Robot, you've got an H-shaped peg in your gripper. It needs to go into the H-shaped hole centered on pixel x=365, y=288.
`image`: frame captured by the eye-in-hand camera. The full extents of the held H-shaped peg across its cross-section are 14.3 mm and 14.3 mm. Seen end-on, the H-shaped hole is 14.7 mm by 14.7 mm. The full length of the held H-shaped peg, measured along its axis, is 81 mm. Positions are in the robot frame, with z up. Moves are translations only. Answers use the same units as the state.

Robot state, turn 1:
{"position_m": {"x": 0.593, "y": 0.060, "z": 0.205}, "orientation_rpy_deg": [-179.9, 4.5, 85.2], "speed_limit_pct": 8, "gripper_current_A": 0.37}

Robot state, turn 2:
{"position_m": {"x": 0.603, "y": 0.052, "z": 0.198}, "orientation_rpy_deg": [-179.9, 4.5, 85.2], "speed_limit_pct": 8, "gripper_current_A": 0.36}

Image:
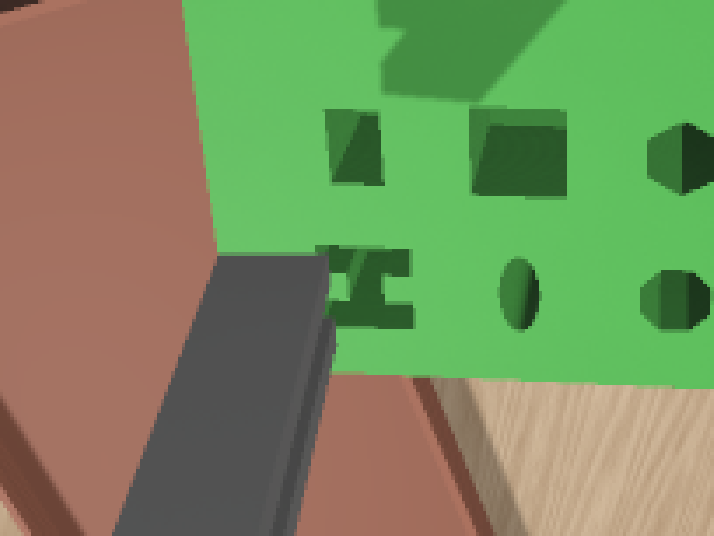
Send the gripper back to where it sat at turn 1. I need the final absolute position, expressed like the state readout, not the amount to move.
{"x": 0.593, "y": 0.060, "z": 0.205}
